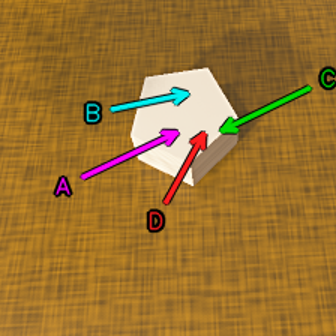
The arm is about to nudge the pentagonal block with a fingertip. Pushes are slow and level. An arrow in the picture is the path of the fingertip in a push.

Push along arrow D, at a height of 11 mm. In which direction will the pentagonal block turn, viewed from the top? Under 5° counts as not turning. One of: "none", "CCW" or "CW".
CCW
